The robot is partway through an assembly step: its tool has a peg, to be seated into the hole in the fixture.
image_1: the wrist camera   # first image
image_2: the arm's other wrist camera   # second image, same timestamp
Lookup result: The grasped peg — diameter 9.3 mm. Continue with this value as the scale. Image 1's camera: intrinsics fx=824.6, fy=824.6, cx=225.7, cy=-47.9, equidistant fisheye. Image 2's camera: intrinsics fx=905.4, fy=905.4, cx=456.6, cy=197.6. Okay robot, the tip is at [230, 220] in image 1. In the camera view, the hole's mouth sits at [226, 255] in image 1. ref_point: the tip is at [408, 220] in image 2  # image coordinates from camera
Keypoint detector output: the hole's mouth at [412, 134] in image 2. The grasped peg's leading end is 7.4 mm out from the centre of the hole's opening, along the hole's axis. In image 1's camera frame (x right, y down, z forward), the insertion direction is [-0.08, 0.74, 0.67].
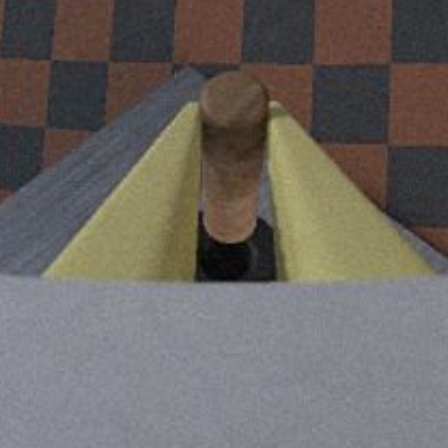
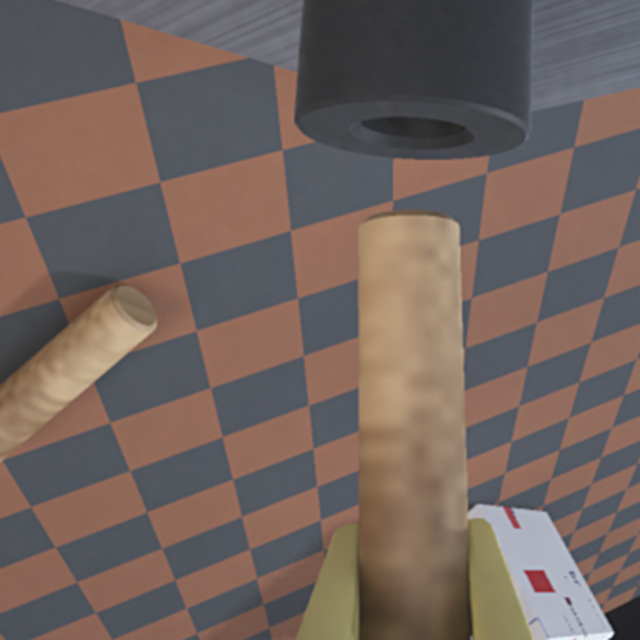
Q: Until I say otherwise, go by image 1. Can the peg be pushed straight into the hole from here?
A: Not yet. Tilt the peg's rear end 3° to the right and 5° away from the viewer, pivoting on its tip. Shift the peg 3 mm toward the viewer. Then push it straight in.
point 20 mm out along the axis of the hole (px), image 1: [236, 200]
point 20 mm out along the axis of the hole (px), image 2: [401, 357]
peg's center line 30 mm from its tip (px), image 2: [414, 565]
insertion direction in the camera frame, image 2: [0.04, -0.98, 0.18]
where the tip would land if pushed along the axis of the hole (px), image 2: [412, 142]
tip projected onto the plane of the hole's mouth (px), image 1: [226, 240]
